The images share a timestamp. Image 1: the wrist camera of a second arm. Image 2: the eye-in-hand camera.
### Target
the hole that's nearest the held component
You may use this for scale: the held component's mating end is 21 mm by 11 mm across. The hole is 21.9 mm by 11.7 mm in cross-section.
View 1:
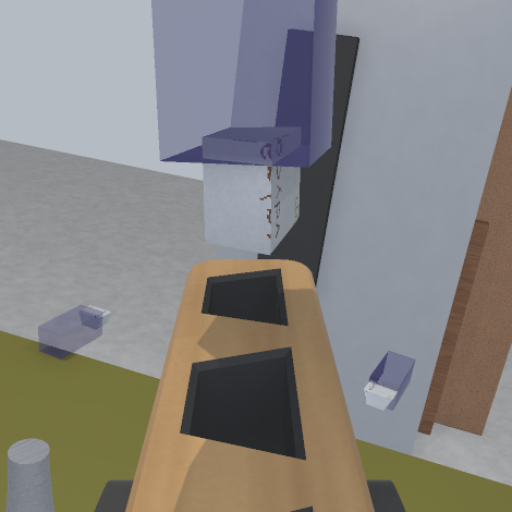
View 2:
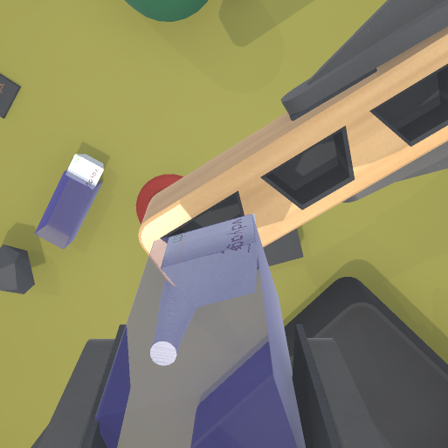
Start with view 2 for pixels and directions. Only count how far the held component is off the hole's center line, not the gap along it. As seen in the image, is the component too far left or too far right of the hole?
Too far right
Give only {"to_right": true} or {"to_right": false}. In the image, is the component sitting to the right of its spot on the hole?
{"to_right": true}
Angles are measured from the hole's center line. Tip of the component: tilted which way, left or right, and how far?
2° to the right
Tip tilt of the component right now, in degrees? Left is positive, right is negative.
-2°
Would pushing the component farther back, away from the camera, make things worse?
No
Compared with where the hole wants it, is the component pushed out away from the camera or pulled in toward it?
Pulled in
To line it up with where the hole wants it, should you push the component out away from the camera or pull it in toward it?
Push out
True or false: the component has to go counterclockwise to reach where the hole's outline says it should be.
True.
